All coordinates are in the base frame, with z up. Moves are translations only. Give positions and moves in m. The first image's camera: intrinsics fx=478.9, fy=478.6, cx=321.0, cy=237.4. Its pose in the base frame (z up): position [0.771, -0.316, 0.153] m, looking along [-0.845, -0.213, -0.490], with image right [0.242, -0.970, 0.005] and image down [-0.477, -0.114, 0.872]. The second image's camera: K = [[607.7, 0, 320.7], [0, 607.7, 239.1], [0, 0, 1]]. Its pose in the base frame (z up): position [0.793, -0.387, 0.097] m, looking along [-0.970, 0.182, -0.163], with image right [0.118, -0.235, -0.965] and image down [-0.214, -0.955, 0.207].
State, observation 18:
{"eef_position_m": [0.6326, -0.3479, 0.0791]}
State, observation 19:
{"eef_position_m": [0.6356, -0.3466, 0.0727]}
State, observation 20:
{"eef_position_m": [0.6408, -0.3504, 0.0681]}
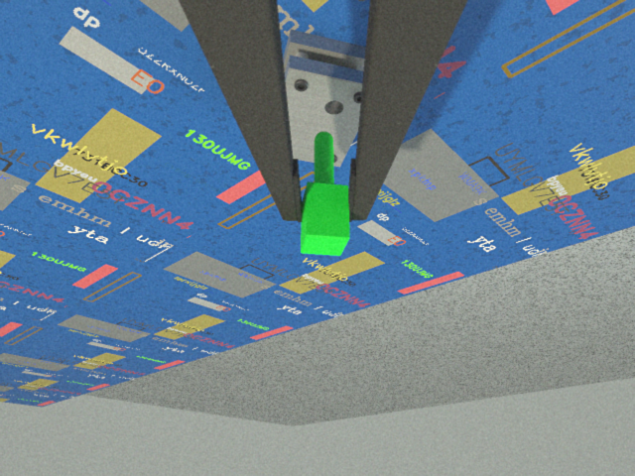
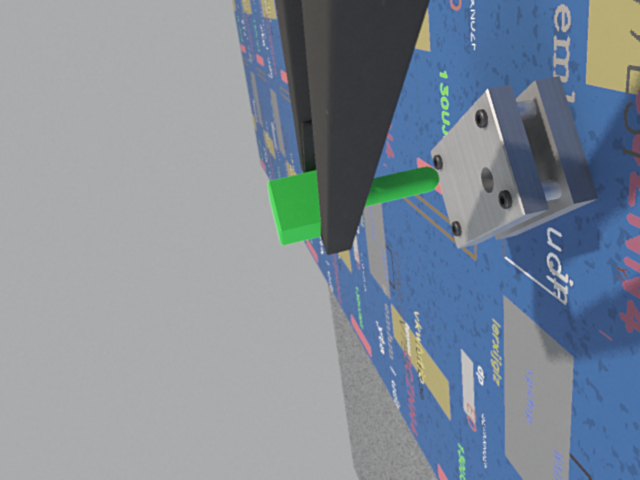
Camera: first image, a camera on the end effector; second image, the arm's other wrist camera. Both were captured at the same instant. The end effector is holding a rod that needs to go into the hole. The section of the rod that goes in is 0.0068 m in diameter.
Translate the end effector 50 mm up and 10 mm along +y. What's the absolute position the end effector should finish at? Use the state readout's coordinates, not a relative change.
[0.6408, -0.3404, 0.1181]
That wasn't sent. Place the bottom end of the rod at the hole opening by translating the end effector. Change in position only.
[0.0007, -0.0038, -0.0125]
